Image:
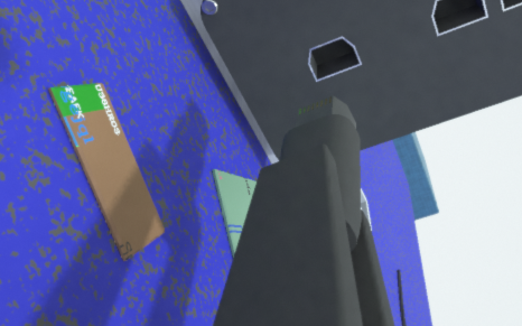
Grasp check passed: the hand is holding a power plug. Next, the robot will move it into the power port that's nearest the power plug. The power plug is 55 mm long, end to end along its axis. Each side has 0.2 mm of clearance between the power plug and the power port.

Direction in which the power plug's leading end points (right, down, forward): [0.06, -0.60, 0.80]
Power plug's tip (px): (323, 116)
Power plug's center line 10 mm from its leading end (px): (321, 134)
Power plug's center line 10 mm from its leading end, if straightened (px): (323, 133)
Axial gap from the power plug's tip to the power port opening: 41 mm

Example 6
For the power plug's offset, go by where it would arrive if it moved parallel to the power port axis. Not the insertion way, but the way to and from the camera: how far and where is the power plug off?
2 mm too far from the camera

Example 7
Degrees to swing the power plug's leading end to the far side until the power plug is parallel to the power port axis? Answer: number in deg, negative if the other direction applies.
2
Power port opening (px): (332, 58)
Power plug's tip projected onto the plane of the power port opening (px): (322, 62)

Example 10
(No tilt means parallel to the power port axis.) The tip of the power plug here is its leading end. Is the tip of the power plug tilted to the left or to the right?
The tip is tilted to the right.

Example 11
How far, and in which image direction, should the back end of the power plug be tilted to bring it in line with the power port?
3° to the right
